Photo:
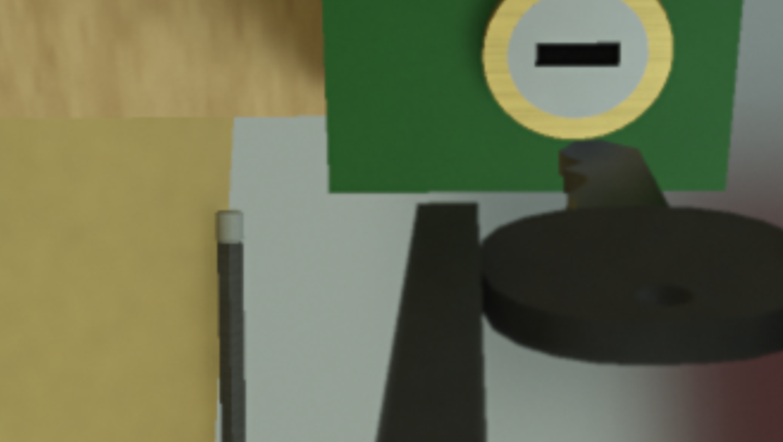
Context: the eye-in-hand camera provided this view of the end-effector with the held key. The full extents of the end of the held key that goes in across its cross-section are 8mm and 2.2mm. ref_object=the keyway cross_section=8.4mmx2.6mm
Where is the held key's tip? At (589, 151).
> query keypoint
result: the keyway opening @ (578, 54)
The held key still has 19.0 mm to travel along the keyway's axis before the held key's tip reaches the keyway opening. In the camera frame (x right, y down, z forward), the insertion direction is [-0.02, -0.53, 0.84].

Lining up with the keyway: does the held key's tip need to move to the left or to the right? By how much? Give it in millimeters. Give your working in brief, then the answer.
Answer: Tip at (589, 151), keyway at (578, 54)
Gap along the axis ≈ 19.0 mm
Pushed straight in, it lands at (573, 61)
Its miss has a component of 6.1 px to the left
Scale that way ≈ 10.18 px/mm
Offset = 6.1 / 10.18 = 0.6 mm
Answer: Right, 0.6 mm
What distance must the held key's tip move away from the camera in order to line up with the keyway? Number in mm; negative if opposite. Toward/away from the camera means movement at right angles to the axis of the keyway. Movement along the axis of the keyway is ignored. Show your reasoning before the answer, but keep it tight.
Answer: Tip at (589, 151), keyway at (578, 54)
Gap along the axis ≈ 19.0 mm
Pushed straight in, it lands at (573, 61)
Its miss has a component of 6.3 px further from the camera
Scale that way ≈ 9.22 px/mm
Offset = 6.3 / 9.22 = 0.7 mm
Answer: -0.7
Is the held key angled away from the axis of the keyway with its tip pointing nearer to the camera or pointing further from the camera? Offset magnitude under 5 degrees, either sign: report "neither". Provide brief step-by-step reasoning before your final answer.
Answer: Tip at (589, 151)
30 mm back along its center line: (641, 266)
If it were straight, that would be at (621, 334)
The difference has a component of 59.5 px nearer to the camera
At about 11.05 px/mm, that's 59.5 / 11.05 = 5.4 mm
Its rear end leans asin(5.4 / 30) = 10° that way, so its tip points further from the camera
Answer: Further
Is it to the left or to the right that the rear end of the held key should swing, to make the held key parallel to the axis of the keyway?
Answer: Left
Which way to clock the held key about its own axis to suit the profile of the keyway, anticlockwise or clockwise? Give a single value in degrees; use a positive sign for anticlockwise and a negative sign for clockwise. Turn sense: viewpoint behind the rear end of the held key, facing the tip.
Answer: 0
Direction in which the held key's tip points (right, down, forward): [-0.06, -0.36, 0.93]
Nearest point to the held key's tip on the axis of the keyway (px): (594, 144)
